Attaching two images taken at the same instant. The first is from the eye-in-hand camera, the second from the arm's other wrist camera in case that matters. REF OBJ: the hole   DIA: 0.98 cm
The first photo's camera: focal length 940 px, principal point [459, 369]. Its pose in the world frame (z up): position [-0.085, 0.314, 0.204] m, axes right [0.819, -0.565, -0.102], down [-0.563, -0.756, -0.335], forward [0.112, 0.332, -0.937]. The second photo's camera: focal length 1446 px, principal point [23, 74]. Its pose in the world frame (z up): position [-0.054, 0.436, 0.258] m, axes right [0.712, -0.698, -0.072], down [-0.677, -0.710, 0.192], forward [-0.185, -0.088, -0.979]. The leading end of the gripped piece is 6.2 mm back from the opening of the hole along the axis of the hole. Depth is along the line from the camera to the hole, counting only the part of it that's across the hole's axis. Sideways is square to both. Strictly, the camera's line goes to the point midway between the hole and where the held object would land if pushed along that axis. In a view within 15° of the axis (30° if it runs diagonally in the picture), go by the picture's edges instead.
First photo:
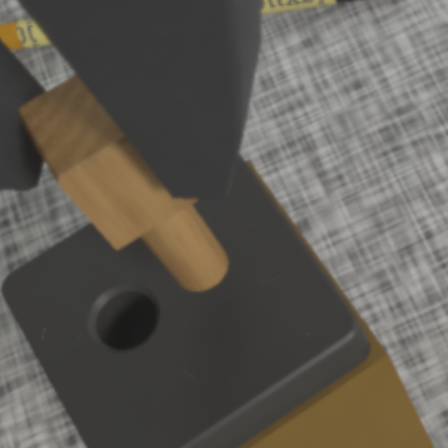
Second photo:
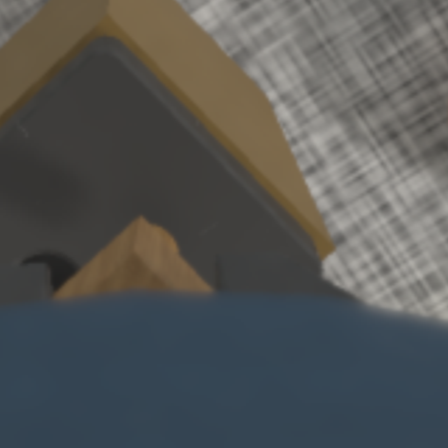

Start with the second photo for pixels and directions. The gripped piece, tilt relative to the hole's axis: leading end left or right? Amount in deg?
right, 3 degrees

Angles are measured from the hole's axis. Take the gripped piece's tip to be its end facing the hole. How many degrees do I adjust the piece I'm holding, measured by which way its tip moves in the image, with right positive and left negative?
-3°

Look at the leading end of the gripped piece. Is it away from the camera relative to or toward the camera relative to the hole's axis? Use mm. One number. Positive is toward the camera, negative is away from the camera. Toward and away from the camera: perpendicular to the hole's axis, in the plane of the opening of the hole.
8.0

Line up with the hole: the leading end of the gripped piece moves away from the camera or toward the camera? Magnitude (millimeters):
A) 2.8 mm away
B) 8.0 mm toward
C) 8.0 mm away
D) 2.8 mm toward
C

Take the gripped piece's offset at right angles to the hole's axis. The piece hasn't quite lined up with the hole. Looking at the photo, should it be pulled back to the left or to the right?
It should be pulled back to the left.

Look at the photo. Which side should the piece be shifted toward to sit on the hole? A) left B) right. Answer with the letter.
A

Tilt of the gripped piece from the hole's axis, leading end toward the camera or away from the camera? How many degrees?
away, 4 degrees

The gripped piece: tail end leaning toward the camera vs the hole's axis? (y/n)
yes
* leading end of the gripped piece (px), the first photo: [201, 267]
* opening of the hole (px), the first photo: [123, 317]
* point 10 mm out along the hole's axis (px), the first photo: [93, 291]
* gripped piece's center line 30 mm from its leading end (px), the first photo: [104, 138]
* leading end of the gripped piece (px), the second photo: [145, 255]
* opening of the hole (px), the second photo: [45, 291]
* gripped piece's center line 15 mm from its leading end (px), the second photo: [140, 285]
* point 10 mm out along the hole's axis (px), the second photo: [40, 318]
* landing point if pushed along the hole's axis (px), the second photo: [145, 240]
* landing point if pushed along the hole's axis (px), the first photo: [215, 284]
